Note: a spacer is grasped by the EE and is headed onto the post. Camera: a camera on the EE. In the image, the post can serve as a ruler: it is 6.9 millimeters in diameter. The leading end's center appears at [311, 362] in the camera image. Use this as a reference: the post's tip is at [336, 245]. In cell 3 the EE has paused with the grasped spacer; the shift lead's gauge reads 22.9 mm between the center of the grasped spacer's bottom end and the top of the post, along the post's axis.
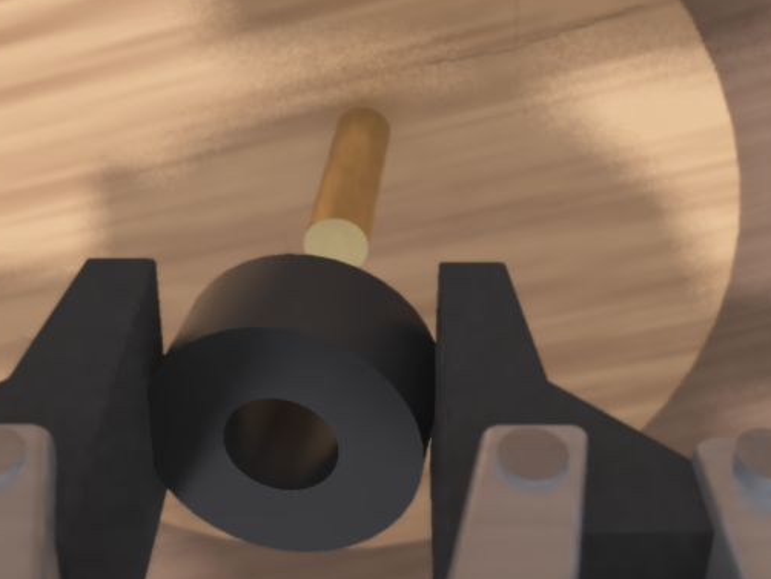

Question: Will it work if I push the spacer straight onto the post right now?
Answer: No. Tilt the spacer's tail end 5 degrees to the right, pivoting on its leading end. Move the spacer 3 mm away from the viewer. Then push it straight on.
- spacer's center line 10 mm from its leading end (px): [281, 443]
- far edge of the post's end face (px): [329, 271]
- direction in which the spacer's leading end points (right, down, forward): [0.12, -0.42, 0.90]
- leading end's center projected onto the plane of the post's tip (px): [345, 220]
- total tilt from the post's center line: 5 degrees
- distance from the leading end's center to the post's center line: 3 mm
